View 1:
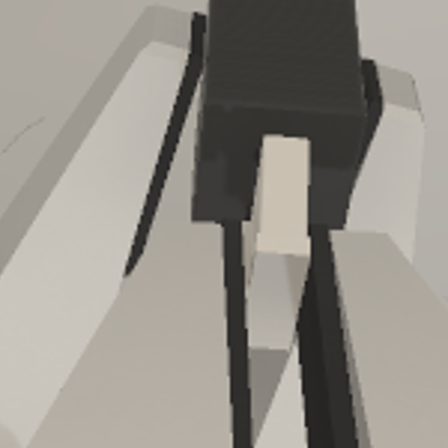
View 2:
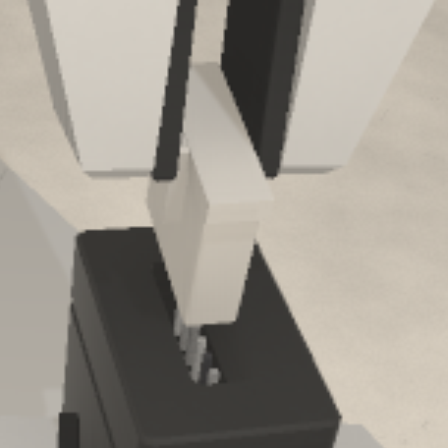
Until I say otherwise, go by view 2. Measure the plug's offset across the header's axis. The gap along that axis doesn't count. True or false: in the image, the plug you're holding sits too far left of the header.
True
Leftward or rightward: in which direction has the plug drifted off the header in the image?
Leftward
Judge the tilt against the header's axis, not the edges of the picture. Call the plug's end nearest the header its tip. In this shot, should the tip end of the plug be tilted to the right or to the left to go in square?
It should be tilted to the right.
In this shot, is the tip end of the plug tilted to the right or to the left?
It's tilted to the left.
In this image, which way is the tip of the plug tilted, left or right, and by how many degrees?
Left, 2 degrees
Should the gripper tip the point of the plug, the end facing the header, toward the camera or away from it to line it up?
Toward the camera
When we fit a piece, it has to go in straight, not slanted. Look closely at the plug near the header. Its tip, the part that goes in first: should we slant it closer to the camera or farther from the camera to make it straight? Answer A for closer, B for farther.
A
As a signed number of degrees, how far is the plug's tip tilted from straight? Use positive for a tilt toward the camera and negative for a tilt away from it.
-9°
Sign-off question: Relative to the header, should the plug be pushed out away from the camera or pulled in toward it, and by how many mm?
In toward the camera, 5 mm
